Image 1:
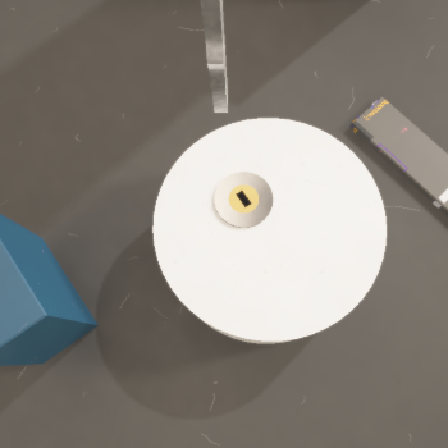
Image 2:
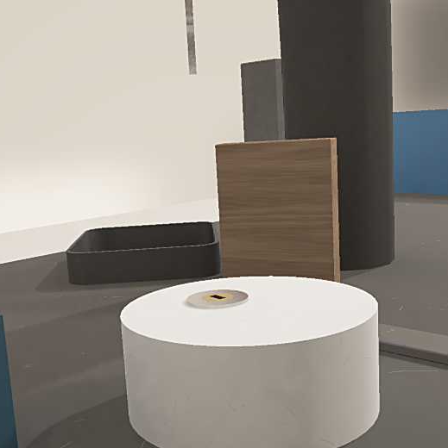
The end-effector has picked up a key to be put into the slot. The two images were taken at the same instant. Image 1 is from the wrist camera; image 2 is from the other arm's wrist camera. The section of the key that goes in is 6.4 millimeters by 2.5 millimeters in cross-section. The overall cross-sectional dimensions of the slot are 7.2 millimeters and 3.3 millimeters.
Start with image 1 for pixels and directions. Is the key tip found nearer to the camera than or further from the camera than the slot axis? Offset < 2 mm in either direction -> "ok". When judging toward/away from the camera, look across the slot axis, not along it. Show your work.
Image 1: lower end at (221, 108), slot at (243, 198)
Image 2: lower end at (192, 74), slot at (217, 297)
Let g be the gap along the axis, d the offset away from image 1's camera, and s the offset to the right in image 1
s ≈ -5.1 mm
In image 1 it looks 17.6 mm out along the axis: 0.37 g + 0.93 d + 0.04 s = 17.6
In image 2 it looks 77.3 mm out along the axis: 0.97 g + 0.25 d + 0.02 s = 77.3
Solving: g = 83.4 mm, d = -14.0 mm
=> nearer
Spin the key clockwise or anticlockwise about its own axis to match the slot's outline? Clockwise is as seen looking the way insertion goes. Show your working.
Across its lower end, its midline runs from (214, 108) to (227, 108)
Matched to the slot, that would run from (215, 111) to (226, 105)
So it's rolled about 34° clockwise
=> anticlockwise
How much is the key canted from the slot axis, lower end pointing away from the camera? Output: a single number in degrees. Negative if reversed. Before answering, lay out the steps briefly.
If it were straight, the key would be seen about 34° from end-on
It's seen about 34° from end-on
Its top leans 34 - 34 = 0°
=> 0
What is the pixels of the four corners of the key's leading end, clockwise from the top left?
(214, 104), (227, 104), (227, 112), (214, 112)
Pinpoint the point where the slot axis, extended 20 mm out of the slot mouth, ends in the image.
(243, 177)
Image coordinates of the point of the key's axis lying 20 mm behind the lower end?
(214, 26)
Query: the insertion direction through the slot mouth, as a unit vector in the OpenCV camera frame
[0.00, 0.21, 0.98]
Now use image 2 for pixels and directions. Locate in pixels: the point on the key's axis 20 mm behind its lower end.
(189, 14)
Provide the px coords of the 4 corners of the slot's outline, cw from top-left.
(208, 296), (215, 294), (226, 297), (219, 299)
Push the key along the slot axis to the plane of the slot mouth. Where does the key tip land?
(207, 307)
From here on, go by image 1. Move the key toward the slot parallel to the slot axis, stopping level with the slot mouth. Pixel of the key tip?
(232, 233)
